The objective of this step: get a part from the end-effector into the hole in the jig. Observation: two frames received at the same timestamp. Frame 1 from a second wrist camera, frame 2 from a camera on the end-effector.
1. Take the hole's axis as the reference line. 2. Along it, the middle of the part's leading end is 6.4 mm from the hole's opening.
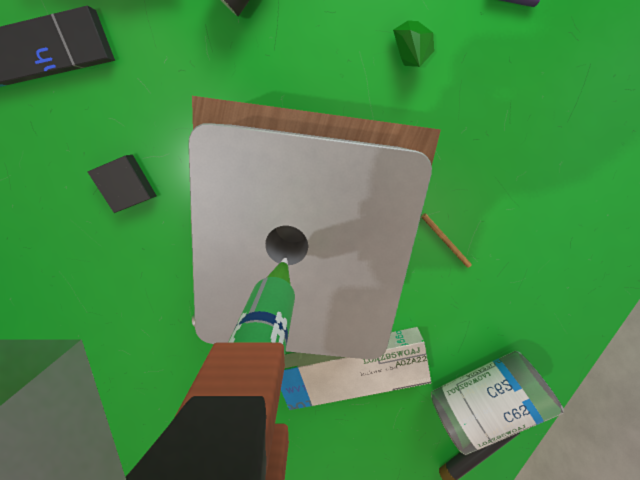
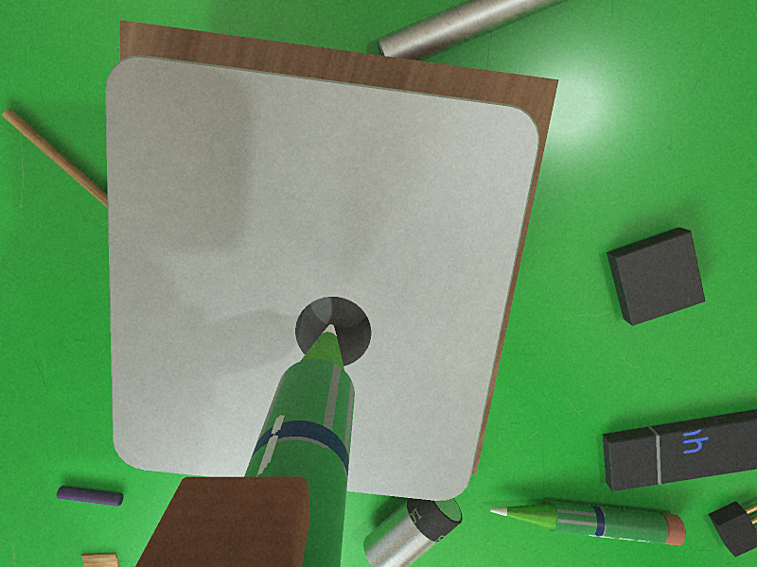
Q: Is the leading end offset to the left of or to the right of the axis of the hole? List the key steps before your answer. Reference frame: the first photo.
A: Leading end at (285, 259), hole at (286, 245)
Gap along the axis ≈ 6.4 mm
Pushed straight in, it lands at (287, 253)
Its miss has a component of 2.5 px to the right
Scale that way ≈ 2.04 px/mm
Offset = 2.5 / 2.04 = 1.2 mm
=> right
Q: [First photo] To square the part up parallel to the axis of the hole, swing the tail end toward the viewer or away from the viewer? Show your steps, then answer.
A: If it were straight, the part would be seen about 26° from end-on
It's seen about 24° from end-on
Its tail end leans 26 - 24 = 2° toward the viewer, so its leading end points away from the viewer
=> away
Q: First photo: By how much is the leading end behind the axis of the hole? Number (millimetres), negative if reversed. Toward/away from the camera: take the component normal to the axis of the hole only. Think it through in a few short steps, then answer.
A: The first photo: leading end at (285, 259), hole at (286, 245)
The second photo: leading end at (331, 327), hole at (333, 332)
Let g be the gap along the axis, d the offset away from the first photo's camera, and s the offset to the right in the first photo
s ≈ 1.2 mm
In the first photo it looks 6.2 mm out along the axis: 0.4 g + 0.92 d - 0.01 s = 6.2
In the second photo it looks -1.3 mm out along the axis: 0.38 g - 0.92 d - 0.08 s = -1.3
Solving: g = 6.4 mm, d = 4.0 mm
=> 4.0
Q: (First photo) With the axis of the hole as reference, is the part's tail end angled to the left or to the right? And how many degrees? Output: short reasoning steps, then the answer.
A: Leading end at (285, 259)
50 mm back along its center line: (265, 323)
If it were straight, that would be at (265, 327)
The difference has a component of 1.6 px to the left
At about 3.26 px/mm, that's 1.6 / 3.26 = 0.5 mm
Its tail end leans asin(0.5 / 50) = 1° that way, so its leading end points to the right
=> left, 1 degree
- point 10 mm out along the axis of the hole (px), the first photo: (284, 254)
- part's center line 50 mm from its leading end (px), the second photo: (305, 441)
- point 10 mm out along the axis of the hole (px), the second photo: (330, 347)
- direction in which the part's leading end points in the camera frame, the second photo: [0.00, -0.31, 0.95]
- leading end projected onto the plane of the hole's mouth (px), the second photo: (333, 318)
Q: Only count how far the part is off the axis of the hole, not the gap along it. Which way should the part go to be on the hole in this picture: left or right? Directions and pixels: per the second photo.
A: right
